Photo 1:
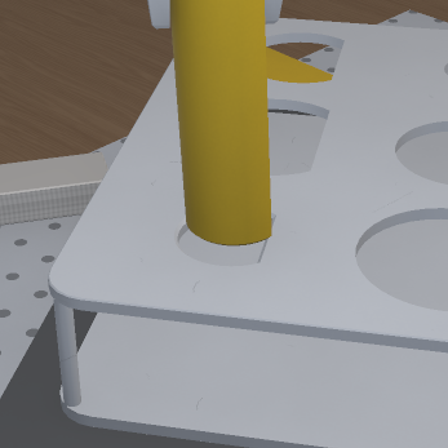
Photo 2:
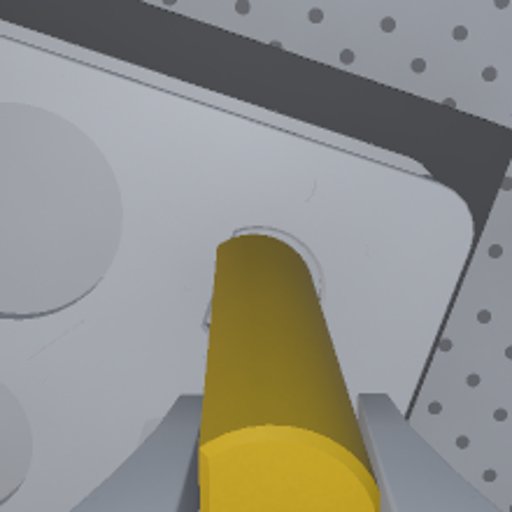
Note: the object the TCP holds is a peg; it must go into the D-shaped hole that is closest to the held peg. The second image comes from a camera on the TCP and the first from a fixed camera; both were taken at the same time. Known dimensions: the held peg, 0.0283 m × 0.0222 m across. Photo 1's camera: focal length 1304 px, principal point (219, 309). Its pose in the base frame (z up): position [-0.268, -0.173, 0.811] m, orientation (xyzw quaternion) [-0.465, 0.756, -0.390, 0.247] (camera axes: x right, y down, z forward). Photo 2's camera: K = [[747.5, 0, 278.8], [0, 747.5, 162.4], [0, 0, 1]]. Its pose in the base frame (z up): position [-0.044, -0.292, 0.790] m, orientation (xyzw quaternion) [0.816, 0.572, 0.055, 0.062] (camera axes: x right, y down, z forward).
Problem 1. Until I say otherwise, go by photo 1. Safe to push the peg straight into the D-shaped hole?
No. Swing the peg's rear end 2.2 degrees right, pivoting on its leading end. Roll it 19.2 degrees clockwise, as seen from its rear end. Move the peg 1.3 mm left and 2.0 mm farther from the camera. Then push it straight in.
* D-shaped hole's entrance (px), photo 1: (232, 234)
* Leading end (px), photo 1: (236, 220)
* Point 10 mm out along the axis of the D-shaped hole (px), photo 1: (232, 203)
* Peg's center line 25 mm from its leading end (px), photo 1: (232, 141)
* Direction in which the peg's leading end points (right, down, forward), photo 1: [0.05, 0.82, 0.58]
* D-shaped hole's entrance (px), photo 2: (257, 292)
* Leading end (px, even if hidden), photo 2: (253, 291)
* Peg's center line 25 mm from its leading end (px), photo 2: (255, 333)
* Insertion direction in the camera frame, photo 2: [-0.02, -0.16, 0.99]
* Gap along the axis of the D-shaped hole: 5.7 mm
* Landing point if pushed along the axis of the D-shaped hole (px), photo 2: (253, 283)
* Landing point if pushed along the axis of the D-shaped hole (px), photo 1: (237, 238)
